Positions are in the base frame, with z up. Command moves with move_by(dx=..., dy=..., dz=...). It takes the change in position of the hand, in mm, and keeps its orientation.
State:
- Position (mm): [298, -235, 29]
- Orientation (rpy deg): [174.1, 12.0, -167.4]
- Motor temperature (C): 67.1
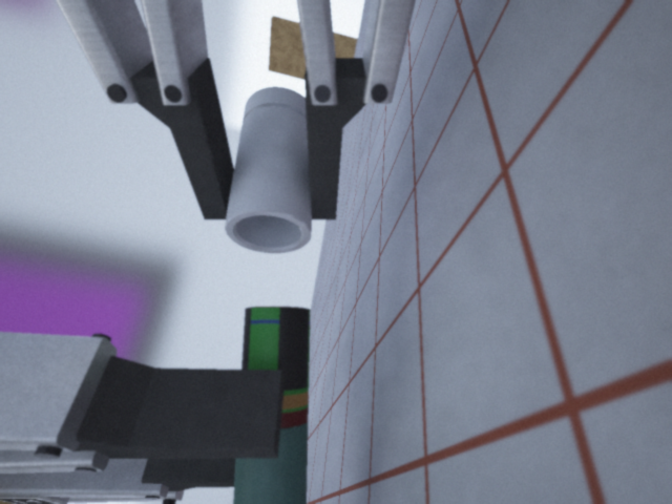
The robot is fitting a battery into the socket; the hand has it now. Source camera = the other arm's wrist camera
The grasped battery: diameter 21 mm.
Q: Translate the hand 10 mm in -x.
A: move_by(dx=-10, dy=0, dz=0)
